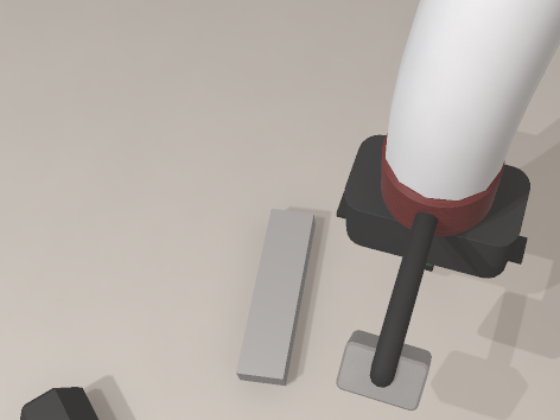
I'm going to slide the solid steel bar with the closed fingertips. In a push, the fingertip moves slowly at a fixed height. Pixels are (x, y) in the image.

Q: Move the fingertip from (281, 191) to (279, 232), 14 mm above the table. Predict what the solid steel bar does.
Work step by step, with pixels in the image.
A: In the image, it goes mostly down.
The center of mass is at (278, 294).
The push's line passes through the center of mass.
Pushing down, through the center of mass, slides it with almost no turn.
Answer: It slides along with almost no turn.
